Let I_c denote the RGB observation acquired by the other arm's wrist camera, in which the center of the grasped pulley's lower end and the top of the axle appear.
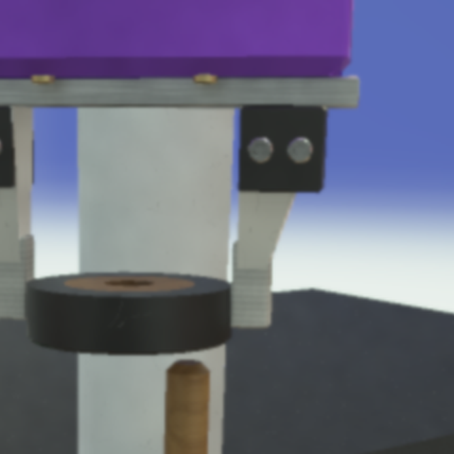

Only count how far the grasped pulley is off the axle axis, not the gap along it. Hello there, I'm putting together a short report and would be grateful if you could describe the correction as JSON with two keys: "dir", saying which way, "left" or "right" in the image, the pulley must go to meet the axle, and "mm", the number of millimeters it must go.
{"dir": "right", "mm": 13.2}
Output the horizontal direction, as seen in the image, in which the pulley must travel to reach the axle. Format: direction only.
right
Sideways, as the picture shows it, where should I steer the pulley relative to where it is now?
Further right
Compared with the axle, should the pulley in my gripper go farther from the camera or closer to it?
It should go closer to the camera.
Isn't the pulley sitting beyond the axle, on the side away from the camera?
Yes
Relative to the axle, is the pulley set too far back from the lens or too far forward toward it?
Too far back from the lens, 3.2 mm.
